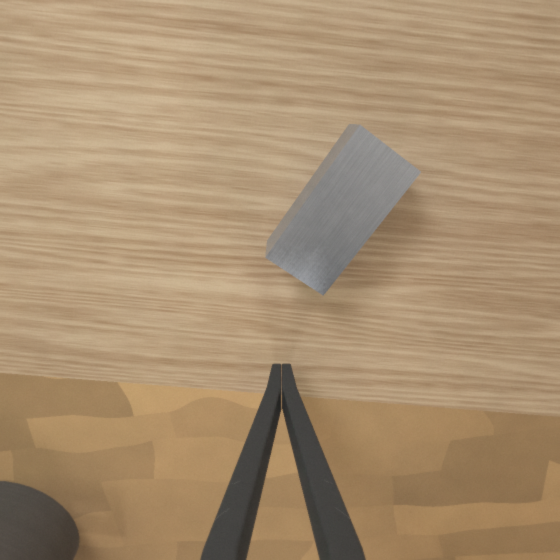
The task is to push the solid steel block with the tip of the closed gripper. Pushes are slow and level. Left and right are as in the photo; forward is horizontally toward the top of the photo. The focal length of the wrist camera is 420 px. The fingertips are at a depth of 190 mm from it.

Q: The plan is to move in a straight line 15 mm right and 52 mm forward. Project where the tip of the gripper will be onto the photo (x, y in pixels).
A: (318, 265)

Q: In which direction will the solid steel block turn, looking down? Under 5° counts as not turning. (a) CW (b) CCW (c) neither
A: c
